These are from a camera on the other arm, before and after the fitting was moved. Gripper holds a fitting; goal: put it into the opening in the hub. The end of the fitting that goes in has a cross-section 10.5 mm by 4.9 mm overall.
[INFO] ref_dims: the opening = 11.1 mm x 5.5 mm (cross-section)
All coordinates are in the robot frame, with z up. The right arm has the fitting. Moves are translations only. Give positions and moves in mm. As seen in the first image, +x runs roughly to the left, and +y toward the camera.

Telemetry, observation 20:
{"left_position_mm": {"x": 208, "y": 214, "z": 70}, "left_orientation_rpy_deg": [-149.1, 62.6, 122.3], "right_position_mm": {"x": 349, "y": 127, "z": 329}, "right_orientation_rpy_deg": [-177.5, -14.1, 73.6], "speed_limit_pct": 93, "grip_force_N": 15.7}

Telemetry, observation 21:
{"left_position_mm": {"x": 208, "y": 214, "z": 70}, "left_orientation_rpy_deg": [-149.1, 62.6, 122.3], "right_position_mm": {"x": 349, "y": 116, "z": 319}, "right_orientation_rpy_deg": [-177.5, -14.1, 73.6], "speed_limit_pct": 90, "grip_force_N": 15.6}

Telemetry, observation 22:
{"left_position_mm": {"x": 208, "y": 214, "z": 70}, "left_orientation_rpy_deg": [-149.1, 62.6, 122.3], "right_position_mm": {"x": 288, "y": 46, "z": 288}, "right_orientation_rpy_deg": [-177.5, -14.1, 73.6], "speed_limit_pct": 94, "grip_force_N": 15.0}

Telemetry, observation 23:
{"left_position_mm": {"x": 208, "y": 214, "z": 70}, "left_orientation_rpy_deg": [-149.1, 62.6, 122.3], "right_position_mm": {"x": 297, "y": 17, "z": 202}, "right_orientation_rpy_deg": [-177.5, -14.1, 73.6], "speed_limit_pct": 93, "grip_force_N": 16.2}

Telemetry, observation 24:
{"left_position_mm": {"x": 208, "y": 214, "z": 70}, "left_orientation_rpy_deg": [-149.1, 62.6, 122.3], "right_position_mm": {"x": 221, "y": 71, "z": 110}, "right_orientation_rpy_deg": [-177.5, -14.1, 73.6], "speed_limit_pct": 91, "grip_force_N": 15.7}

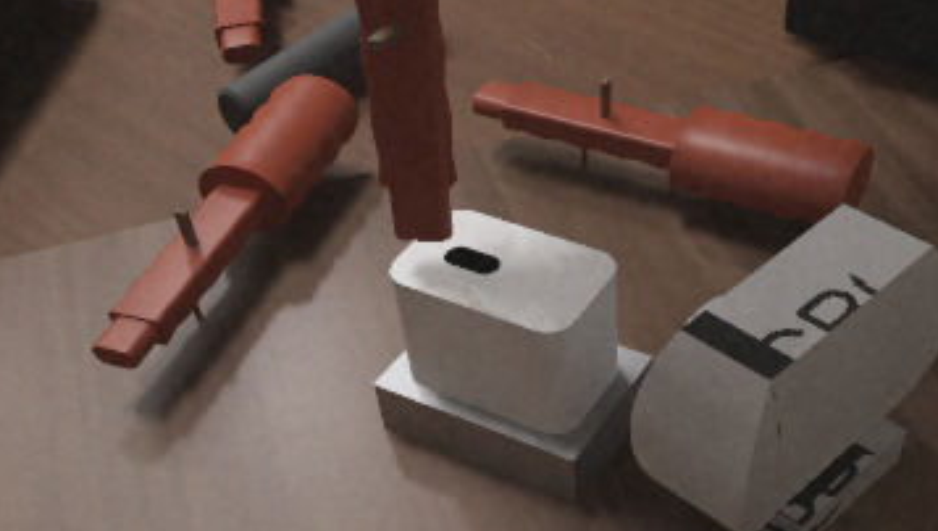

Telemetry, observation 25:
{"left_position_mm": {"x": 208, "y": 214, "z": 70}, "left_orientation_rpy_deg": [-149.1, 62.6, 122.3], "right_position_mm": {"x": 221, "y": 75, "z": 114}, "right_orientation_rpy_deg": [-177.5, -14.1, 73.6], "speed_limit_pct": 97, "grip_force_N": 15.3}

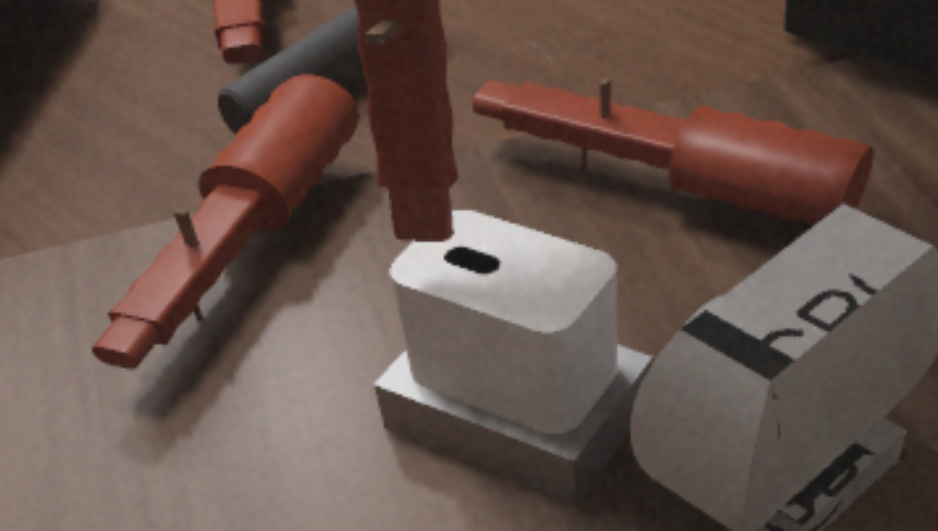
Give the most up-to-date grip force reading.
15.3 N
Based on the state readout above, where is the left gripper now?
{"x": 208, "y": 214, "z": 70}
